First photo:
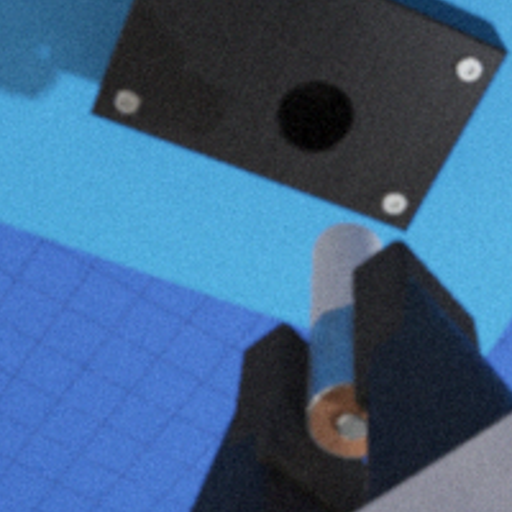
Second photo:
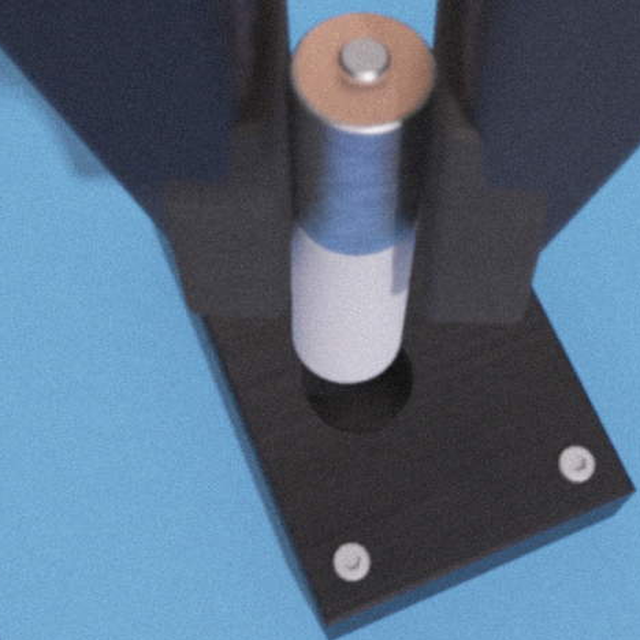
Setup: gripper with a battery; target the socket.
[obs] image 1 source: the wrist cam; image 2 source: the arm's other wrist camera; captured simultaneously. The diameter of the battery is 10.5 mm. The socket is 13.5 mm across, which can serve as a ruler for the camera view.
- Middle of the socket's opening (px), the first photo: [315, 118]
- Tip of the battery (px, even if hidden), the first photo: [347, 253]
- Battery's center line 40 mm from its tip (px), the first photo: [351, 403]
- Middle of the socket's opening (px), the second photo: [358, 376]
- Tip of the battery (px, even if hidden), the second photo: [346, 334]
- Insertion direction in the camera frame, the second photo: [0.00, 0.41, 0.91]
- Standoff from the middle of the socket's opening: 36 mm
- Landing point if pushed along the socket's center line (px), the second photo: [347, 427]
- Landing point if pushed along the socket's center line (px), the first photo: [333, 146]

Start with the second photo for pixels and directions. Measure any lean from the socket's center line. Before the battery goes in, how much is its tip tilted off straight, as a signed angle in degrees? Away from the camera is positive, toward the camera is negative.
-6.8°

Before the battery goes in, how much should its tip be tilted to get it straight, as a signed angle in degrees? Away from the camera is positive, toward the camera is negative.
+6.8°

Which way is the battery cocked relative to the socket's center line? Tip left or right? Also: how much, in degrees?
Left, 1.6 degrees

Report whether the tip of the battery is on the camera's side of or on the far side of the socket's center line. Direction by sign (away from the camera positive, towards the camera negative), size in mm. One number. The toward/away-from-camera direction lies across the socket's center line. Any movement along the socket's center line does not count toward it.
-6

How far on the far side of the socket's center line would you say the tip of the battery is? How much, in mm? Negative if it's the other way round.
-6

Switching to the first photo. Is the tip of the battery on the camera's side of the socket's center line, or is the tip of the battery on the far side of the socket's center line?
Far side

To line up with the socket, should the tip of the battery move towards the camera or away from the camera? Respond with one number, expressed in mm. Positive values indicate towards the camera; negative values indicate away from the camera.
6

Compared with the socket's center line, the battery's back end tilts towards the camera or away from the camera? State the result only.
Towards

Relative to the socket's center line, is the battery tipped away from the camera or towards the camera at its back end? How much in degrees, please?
Towards, 6.4 degrees
